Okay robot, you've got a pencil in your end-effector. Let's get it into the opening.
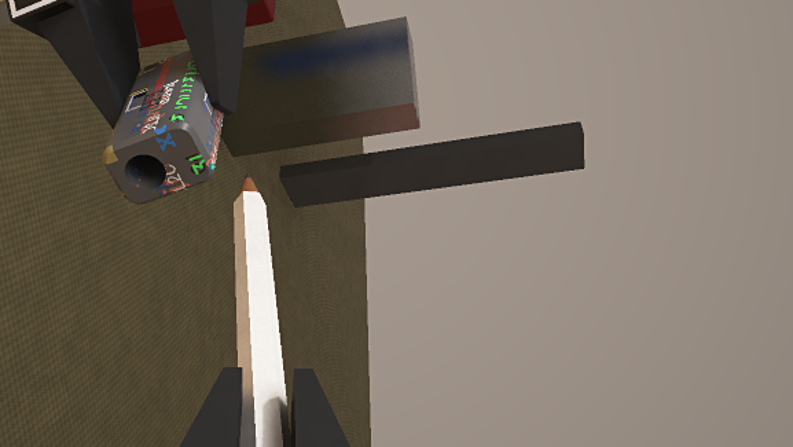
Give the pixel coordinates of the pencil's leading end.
(247, 174)
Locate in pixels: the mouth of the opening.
(145, 172)
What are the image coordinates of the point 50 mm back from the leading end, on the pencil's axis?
(255, 298)
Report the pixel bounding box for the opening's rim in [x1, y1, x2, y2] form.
[124, 154, 166, 189]
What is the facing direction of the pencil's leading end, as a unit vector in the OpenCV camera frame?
[-0.09, -0.37, 0.92]
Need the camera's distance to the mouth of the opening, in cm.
18.7 cm
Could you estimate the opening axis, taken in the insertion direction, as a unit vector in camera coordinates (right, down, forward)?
[-0.01, -0.45, 0.89]
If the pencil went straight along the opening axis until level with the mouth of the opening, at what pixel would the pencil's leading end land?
(248, 170)
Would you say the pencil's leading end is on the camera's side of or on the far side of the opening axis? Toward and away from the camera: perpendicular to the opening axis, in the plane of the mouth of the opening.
Camera's side
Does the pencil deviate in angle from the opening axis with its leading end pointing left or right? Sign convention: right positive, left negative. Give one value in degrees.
-3.3
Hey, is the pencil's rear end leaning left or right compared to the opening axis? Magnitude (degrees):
Right, 3.3 degrees
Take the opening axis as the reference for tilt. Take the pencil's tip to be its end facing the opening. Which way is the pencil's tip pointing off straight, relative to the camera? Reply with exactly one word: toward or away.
away
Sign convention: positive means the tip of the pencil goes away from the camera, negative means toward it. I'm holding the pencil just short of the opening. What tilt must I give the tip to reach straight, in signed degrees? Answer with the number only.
-6.1
